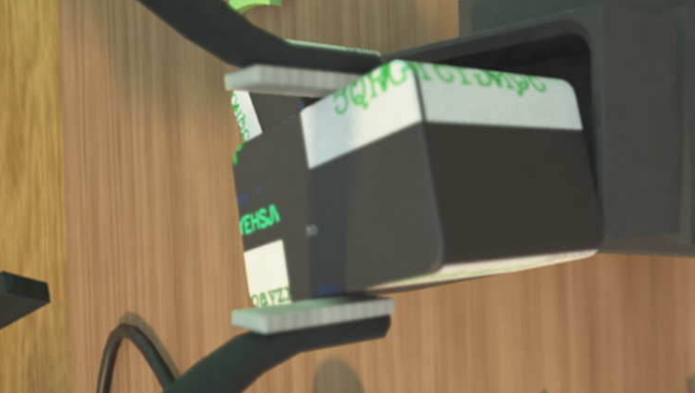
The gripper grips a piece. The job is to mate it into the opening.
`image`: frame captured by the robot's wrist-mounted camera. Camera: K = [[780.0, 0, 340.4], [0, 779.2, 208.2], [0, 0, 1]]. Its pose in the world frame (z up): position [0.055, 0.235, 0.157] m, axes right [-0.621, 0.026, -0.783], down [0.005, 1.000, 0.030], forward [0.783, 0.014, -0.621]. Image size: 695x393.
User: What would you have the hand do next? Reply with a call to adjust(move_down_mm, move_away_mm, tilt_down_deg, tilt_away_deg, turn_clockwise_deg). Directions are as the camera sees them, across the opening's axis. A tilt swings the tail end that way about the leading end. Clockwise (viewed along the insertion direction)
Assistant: adjust(-11.1, 3.1, 0, 0, 12)
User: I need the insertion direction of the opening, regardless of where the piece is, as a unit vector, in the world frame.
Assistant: [0.00, 0.00, -1.00]
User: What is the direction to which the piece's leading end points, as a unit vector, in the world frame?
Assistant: [0.00, 0.00, -1.00]
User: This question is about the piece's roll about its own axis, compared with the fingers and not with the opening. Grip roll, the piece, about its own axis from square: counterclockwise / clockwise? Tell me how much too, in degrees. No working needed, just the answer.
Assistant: counterclockwise, 12 deg
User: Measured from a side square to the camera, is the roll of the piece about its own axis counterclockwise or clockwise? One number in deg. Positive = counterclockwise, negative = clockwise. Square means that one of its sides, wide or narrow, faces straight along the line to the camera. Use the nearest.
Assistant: 12
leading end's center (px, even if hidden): [478, 195]
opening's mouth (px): [469, 135]
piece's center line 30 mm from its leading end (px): [351, 199]
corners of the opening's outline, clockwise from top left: [379, 71], [583, 26], [587, 218], [383, 217]
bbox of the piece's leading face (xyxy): [382, 76, 606, 290]
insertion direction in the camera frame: [0.78, -0.03, 0.62]
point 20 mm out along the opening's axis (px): [389, 131]
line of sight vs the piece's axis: 42 deg
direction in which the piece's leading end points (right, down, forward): [0.78, -0.03, 0.62]
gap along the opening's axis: 0.8 mm
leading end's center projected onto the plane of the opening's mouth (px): [481, 195]
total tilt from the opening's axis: 0 deg
